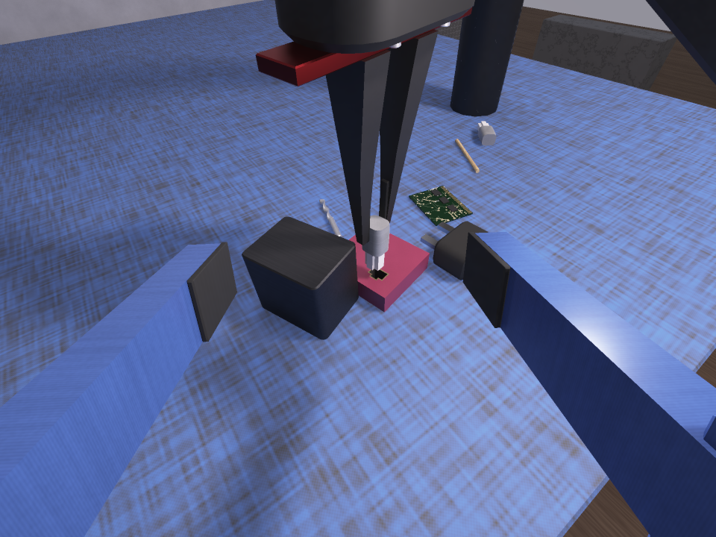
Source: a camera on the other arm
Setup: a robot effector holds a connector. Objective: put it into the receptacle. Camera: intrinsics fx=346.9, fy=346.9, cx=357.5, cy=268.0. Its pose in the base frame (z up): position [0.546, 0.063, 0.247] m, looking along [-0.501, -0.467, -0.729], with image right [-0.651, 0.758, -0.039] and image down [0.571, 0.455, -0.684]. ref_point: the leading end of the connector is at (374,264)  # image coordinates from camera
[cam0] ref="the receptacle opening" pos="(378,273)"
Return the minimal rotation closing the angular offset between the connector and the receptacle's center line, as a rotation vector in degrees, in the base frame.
[0, 4, 0]

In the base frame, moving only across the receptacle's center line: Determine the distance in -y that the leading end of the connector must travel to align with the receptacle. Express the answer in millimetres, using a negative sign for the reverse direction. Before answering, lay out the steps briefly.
Move right ≈ 2.8 mm, along [-0.62, 0.78, 0.00]
Move away from the camera ≈ 0.3 mm, along [-0.78, -0.62, 0.00]
y: 2.8 × 0.78 + 0.3 × -0.62 = 2.0 mm
Answer: -2.0

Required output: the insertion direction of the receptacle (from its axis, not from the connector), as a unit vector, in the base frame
[0.00, 0.00, -1.00]

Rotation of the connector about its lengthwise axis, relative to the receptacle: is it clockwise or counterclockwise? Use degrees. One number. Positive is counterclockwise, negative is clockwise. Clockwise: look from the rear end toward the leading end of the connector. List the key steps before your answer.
Across its leading end, its midline runs from (367,261) to (380,268)
Matched to the receptacle, that would run from (367,261) to (380,268)
So it's rolled about 0°
Answer: 0

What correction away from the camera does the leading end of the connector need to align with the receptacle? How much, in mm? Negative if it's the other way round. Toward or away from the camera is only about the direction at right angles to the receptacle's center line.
0.3

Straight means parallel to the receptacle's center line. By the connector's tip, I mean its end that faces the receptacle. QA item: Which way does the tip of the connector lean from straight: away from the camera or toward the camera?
The tip leans 3° toward the camera.

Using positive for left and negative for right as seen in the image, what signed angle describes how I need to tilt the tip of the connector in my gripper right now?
-2°

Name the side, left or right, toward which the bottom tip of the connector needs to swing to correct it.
right

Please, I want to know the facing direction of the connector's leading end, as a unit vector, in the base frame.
[0.07, 0.01, -1.00]

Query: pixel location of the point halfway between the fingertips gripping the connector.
(373,233)

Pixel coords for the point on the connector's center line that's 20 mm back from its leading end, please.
(375,243)

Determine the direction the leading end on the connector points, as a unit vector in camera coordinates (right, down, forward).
[0.00, 0.72, 0.69]

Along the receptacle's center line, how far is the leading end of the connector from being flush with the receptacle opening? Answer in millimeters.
9.0 mm

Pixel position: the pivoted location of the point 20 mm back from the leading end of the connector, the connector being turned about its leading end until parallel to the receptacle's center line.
(374,244)

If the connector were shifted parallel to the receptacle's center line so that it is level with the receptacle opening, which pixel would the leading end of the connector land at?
(374,273)
